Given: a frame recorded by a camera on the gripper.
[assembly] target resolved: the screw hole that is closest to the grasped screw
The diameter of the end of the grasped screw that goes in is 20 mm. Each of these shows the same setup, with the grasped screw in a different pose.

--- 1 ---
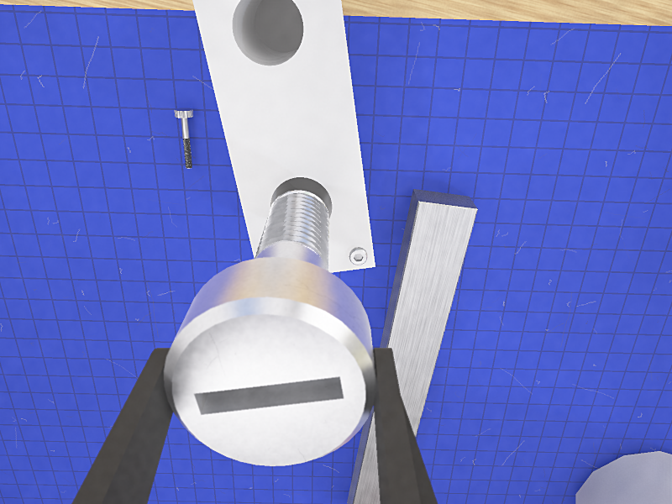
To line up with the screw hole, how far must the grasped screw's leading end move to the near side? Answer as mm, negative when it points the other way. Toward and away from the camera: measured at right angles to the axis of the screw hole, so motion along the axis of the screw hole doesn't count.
0
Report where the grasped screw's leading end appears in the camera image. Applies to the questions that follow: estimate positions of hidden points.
[299, 218]
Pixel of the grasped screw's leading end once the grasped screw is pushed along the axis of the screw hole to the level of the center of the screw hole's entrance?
[301, 206]
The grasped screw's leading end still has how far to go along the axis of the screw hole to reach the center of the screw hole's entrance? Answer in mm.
10 mm

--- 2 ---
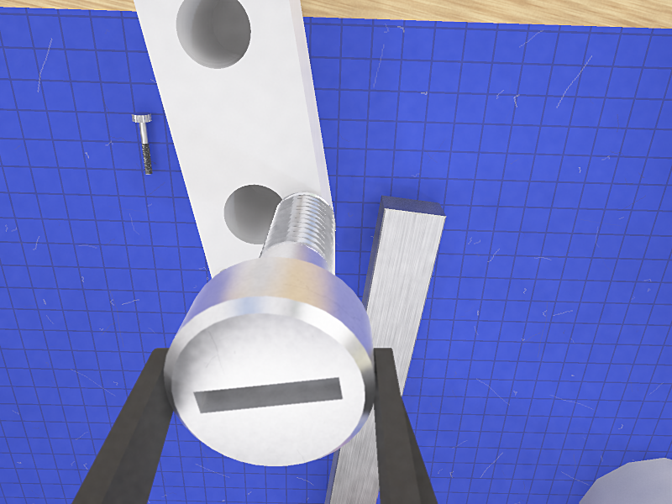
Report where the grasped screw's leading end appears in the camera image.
[305, 219]
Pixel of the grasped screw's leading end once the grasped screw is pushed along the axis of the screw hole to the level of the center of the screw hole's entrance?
[305, 216]
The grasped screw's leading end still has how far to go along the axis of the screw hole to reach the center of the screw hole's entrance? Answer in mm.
3 mm

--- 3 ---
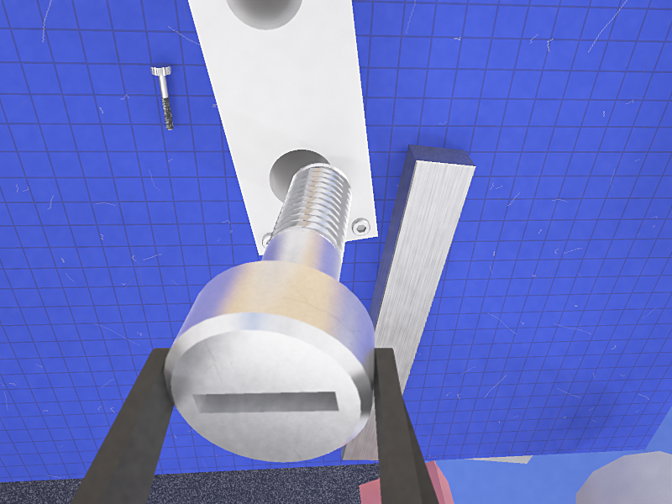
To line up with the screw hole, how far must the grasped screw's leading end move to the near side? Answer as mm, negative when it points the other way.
1
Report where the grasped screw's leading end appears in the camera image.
[321, 190]
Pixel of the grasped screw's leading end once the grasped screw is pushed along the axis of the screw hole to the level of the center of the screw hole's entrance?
[320, 180]
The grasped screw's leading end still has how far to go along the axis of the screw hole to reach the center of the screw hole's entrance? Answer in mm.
7 mm

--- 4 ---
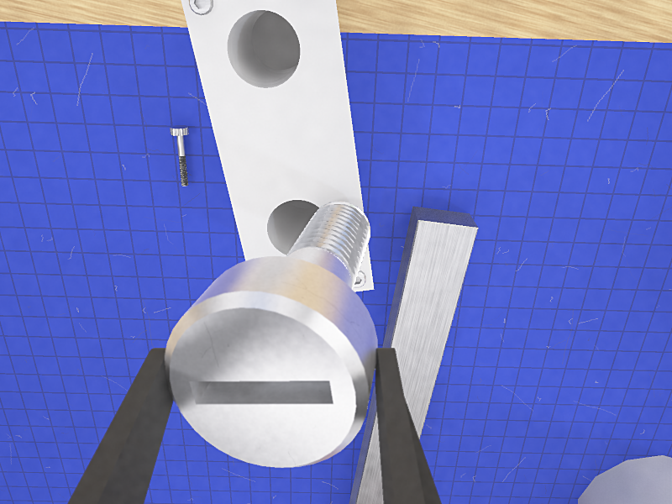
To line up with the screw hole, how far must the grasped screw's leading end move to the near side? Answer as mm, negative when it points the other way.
-3
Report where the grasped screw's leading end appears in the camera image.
[341, 229]
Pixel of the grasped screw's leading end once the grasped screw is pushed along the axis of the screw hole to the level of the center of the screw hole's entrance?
[341, 223]
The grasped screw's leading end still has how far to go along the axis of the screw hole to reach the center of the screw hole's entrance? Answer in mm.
5 mm

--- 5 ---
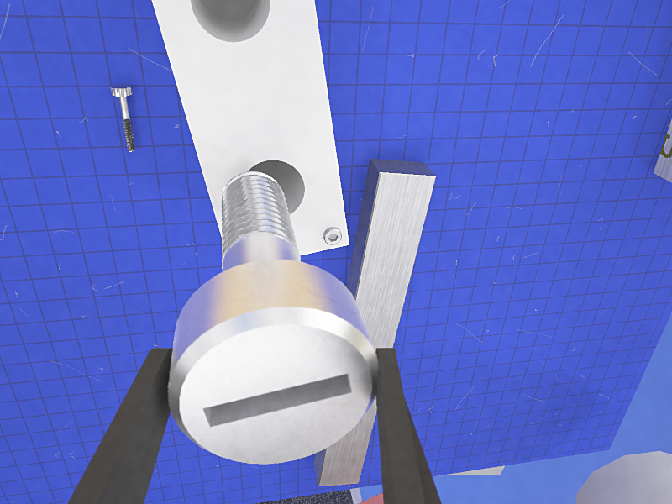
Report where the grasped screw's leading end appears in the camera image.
[253, 199]
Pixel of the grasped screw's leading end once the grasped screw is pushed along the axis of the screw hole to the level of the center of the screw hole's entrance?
[252, 192]
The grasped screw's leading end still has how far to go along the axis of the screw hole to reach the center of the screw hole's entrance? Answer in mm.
5 mm

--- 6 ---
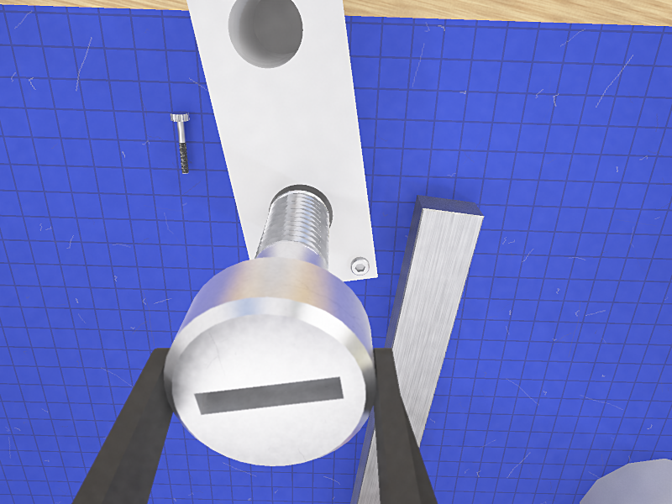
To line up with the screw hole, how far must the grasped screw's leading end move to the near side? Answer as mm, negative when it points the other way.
0
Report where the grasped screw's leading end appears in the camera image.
[299, 218]
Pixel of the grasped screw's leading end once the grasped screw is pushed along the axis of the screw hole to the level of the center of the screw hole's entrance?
[299, 215]
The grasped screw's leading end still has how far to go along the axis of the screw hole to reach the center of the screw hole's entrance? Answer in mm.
2 mm

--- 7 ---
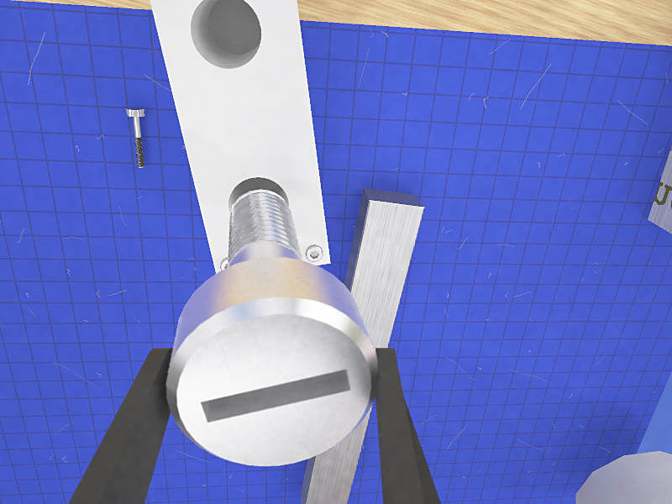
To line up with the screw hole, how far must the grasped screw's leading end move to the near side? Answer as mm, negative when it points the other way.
-2
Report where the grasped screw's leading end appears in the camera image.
[260, 217]
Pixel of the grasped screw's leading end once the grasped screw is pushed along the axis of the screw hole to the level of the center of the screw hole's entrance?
[261, 200]
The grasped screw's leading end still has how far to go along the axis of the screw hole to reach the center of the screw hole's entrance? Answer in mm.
16 mm

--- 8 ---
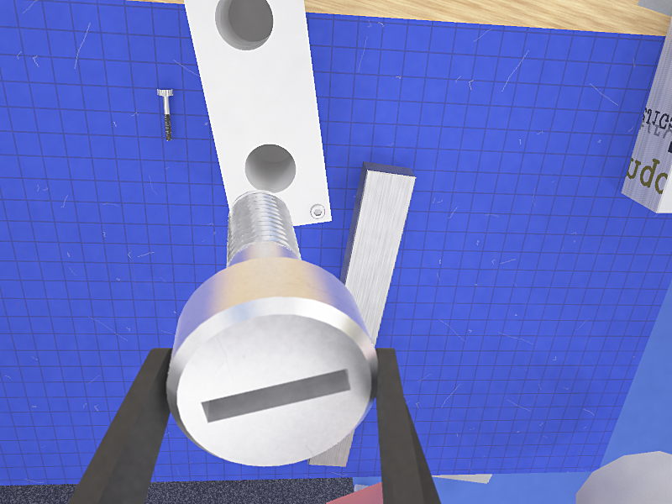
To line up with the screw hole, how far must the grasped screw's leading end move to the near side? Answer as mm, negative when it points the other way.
1
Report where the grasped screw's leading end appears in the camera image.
[259, 217]
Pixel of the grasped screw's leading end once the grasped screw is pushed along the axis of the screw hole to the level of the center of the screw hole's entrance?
[265, 170]
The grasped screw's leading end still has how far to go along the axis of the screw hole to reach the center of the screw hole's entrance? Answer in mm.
53 mm
